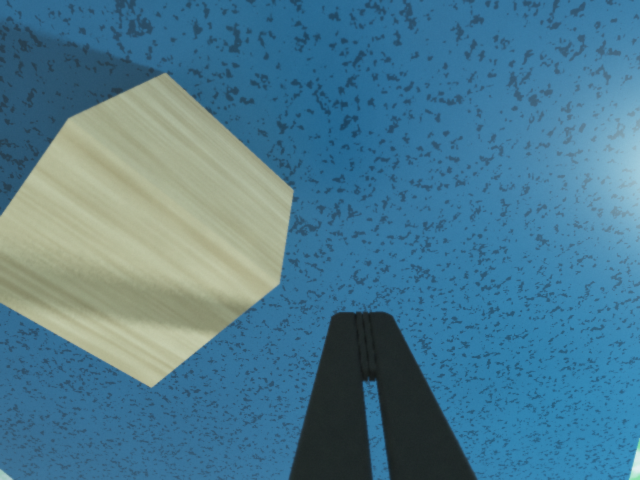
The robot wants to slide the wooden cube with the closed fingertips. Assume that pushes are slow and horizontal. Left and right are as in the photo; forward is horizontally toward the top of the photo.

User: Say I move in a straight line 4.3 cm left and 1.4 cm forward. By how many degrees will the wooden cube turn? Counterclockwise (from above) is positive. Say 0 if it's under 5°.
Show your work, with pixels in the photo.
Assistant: The push goes from (361, 316) to (198, 275).
In the photo, it goes mostly left.
The center of mass is at (158, 225). Projected to the push's height, it's at (137, 255).
The push's line passes through the center of mass.
Pushing left, through the center of mass, slides it with almost no turn.
Answer: 0

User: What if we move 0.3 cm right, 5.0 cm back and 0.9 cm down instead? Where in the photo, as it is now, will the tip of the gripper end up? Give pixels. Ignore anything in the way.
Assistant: (361, 403)

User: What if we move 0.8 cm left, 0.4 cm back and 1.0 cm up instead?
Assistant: (334, 353)

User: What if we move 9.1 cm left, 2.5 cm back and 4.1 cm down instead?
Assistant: (122, 293)

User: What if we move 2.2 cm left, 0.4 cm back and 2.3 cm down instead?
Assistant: (288, 277)

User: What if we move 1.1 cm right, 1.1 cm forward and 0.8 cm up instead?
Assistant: (413, 305)
